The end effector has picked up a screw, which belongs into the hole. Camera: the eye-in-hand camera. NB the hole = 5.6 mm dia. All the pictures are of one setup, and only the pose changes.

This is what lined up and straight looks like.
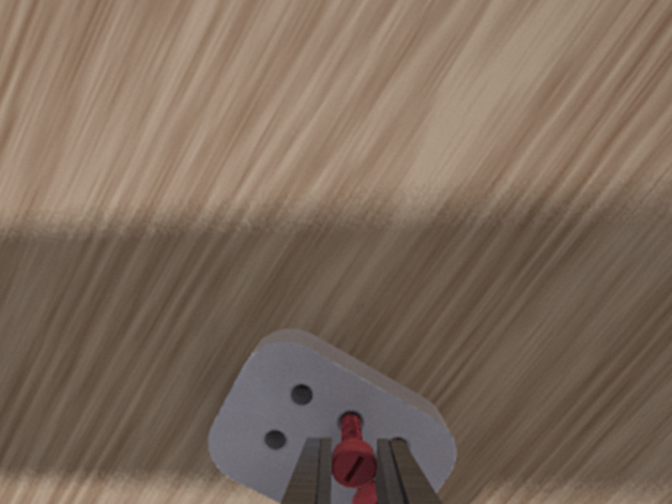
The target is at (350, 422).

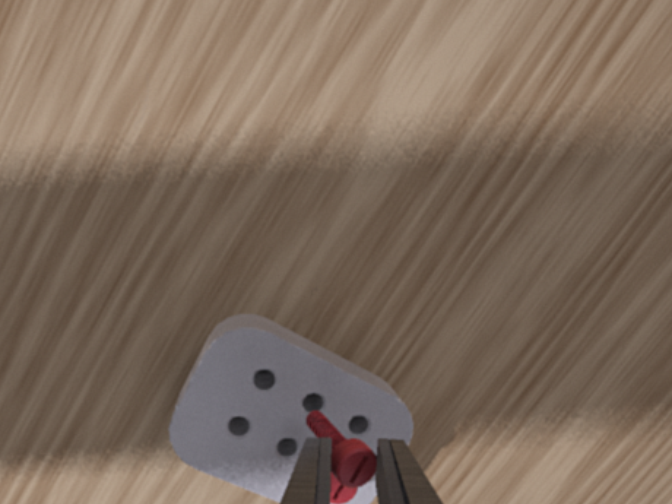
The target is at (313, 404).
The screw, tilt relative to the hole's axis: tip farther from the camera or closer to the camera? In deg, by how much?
6.4° closer

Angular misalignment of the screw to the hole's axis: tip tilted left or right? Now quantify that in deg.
11.9° left

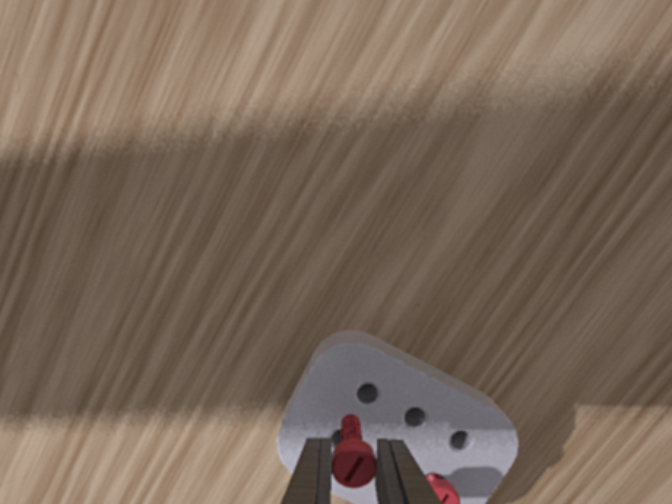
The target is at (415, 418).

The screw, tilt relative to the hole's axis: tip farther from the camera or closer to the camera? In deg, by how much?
0.0°

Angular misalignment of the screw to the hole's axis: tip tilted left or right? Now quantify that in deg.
0.0°

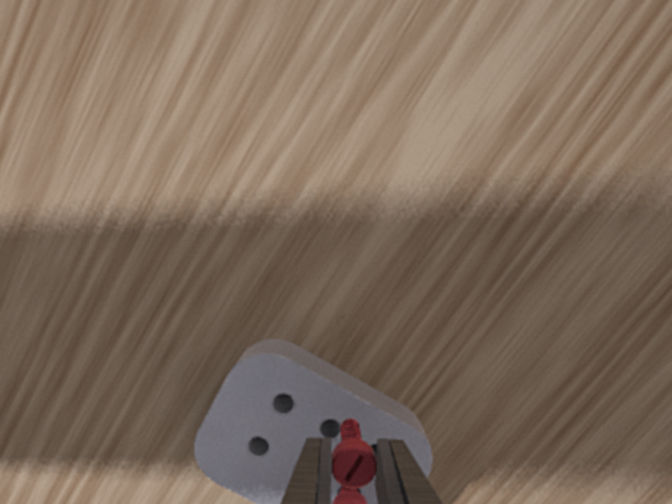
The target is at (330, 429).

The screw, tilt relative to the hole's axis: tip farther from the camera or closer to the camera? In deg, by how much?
3.2° farther

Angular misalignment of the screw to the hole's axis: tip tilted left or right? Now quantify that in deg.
0.4° left
